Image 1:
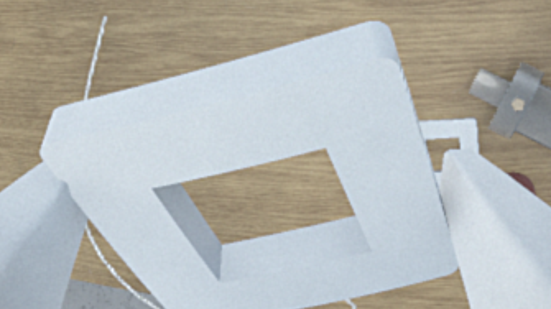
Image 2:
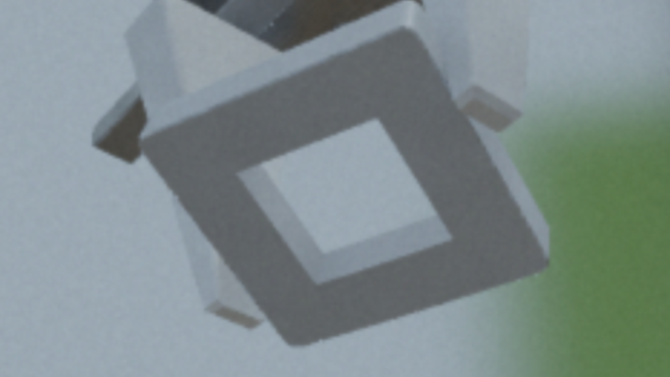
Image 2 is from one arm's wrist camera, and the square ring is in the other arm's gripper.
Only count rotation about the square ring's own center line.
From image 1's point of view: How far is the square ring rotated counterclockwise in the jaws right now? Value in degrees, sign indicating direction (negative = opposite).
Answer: 20
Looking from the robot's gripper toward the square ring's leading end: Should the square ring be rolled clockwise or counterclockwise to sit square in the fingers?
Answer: clockwise
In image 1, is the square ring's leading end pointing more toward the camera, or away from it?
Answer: away
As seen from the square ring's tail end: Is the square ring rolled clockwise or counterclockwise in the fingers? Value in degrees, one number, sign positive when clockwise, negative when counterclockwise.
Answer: -20
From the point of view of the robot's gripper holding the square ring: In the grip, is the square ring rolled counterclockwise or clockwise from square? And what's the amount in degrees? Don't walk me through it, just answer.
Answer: 20 deg counterclockwise
